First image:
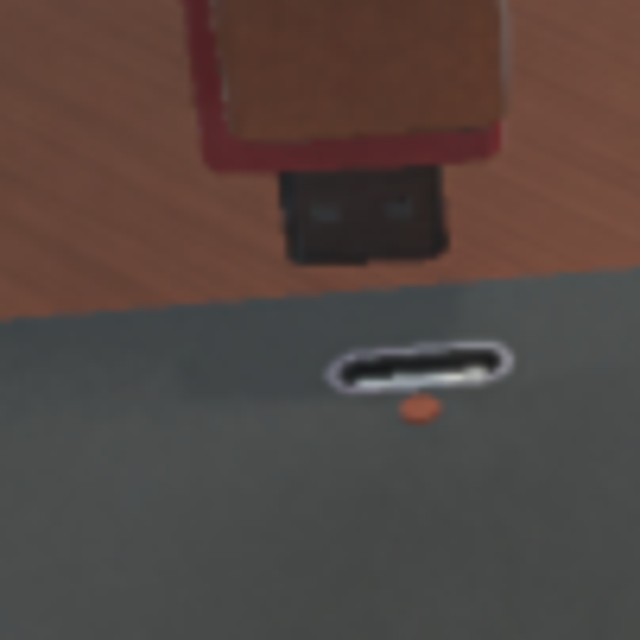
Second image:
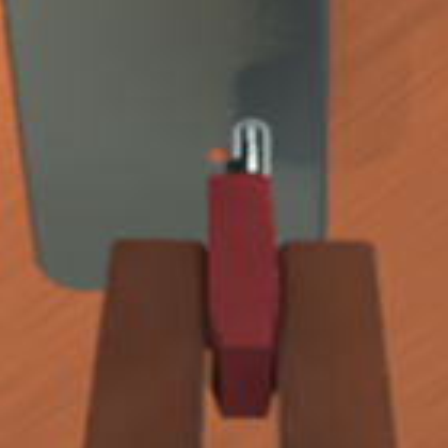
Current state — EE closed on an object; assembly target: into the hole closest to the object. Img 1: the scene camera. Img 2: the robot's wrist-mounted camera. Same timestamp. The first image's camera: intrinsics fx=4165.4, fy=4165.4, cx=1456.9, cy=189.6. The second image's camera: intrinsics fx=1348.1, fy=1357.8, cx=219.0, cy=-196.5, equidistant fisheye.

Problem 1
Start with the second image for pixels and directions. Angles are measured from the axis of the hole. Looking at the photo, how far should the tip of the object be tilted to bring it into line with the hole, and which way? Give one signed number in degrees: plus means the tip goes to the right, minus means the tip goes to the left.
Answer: 2°

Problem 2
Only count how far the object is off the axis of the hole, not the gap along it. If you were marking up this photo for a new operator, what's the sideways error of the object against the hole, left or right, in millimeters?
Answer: Left, 2 mm

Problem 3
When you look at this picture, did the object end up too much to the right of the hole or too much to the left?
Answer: left

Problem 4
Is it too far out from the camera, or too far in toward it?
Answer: Too far in toward the camera, 2 mm.

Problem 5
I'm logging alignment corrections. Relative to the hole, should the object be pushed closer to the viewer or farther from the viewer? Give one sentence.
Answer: It should be pushed farther from the viewer.
